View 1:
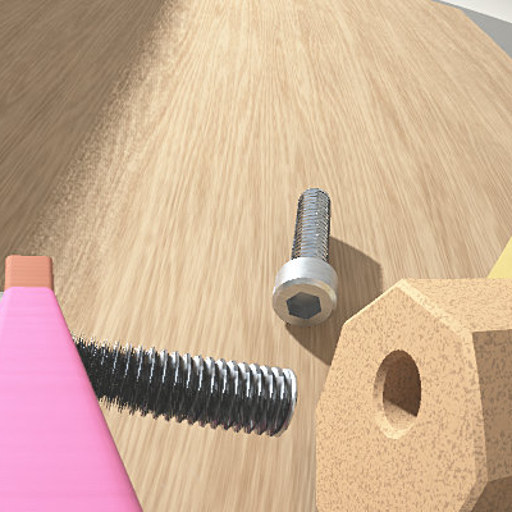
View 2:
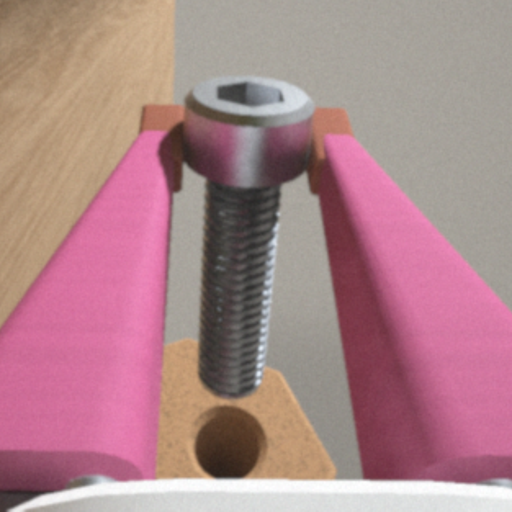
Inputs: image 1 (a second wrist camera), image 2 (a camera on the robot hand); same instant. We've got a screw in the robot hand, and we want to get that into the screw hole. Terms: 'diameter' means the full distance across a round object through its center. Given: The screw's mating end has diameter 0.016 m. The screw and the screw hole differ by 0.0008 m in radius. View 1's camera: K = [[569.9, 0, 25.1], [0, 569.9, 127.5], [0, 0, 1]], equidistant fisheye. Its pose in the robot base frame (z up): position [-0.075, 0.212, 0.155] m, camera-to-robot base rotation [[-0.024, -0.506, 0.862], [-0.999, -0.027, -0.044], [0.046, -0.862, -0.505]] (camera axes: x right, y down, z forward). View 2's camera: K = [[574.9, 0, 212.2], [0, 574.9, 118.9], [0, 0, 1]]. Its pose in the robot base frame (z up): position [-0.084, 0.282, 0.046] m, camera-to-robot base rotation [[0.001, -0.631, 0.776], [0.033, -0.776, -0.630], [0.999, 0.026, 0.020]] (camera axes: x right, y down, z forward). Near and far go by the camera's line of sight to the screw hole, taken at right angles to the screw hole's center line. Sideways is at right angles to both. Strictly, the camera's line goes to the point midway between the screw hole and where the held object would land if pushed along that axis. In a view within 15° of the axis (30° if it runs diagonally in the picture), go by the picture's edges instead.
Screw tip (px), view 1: [285, 403]
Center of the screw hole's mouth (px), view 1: [395, 394]
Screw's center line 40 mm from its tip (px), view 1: [107, 374]
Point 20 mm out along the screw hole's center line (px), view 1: [323, 398]
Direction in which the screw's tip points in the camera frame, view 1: [0.96, 0.18, -0.20]
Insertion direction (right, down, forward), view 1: [0.99, 0.10, -0.08]
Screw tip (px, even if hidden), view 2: [229, 374]
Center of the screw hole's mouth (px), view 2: [227, 443]
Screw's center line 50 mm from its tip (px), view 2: [243, 188]
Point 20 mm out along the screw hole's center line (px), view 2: [230, 396]
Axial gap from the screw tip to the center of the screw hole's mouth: 29 mm
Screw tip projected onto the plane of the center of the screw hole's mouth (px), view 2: [224, 444]
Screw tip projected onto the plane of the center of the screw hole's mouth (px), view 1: [394, 397]

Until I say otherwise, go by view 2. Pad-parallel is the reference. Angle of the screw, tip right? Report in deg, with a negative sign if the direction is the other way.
-1

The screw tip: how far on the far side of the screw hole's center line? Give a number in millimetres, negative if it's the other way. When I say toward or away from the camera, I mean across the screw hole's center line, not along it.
-1

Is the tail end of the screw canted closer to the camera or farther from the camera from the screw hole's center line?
Farther

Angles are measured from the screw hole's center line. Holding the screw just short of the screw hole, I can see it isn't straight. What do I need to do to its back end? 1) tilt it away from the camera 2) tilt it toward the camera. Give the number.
2

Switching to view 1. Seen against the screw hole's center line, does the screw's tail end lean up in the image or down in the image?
Up

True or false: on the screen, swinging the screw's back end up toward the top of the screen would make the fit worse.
True
